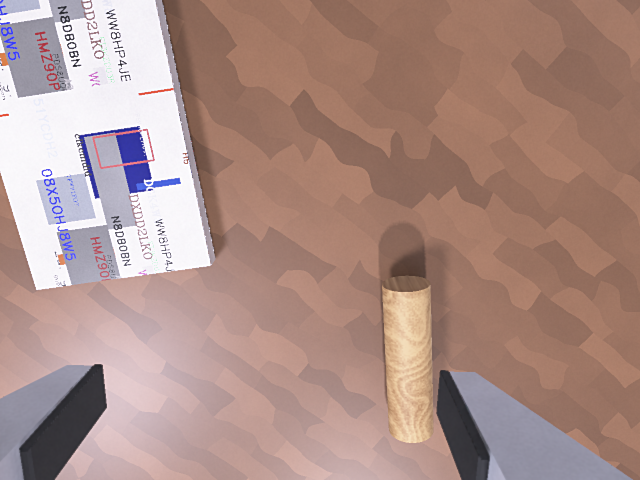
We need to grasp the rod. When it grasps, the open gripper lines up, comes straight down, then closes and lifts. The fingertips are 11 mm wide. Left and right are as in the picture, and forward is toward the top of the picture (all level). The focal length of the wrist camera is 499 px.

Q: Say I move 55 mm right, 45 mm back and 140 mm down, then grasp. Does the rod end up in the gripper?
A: No.
